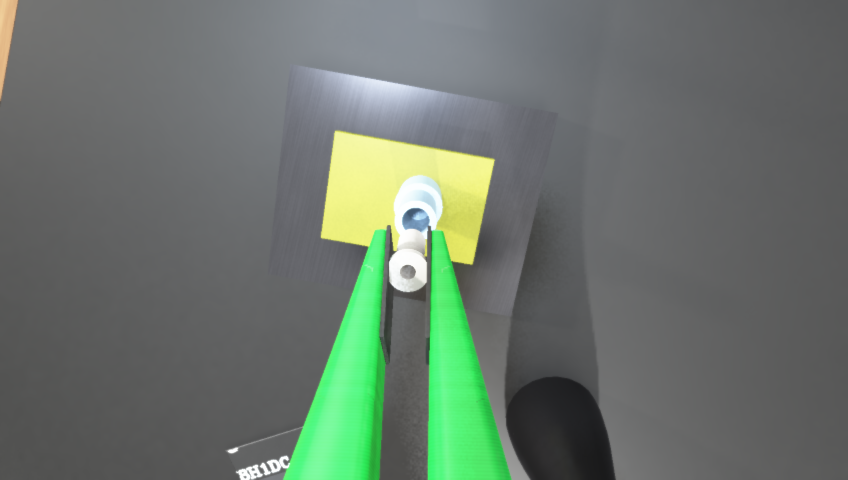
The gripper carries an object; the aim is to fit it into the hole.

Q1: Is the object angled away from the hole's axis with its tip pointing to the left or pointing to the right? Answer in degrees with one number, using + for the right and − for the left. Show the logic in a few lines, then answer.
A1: Tip at [412, 241]
20 mm back along its center line: [408, 270]
If it were straight, that would be at [407, 265]
The difference has a component of 0.2 px to the right
At about 4.78 px/mm, that's 0.2 / 4.78 = 0.0 mm
Its back end leans asin(0.0 / 20) = 0° that way
=> 0

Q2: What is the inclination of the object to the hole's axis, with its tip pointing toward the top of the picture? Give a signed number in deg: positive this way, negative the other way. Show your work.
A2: Tip at [412, 241]
20 mm back along its center line: [408, 270]
If it were straight, that would be at [407, 265]
The difference has a component of 5.3 px toward the bottom of the picture
At about 4.58 px/mm, that's 5.3 / 4.58 = 1.2 mm
Its back end leans asin(1.2 / 20) = 3° that way, so its tip points toward the top of the picture
=> 3
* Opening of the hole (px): [415, 221]
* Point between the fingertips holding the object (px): [410, 245]
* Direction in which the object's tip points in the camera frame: [0.02, -0.30, 0.95]

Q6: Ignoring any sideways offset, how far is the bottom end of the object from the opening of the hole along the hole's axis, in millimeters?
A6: Unclear from nearly end-on: about 13 to 29 mm. A look from the side would settle it.
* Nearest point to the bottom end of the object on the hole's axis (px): [412, 242]
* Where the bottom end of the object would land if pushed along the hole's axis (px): [415, 221]
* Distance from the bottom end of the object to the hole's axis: 0.1 mm
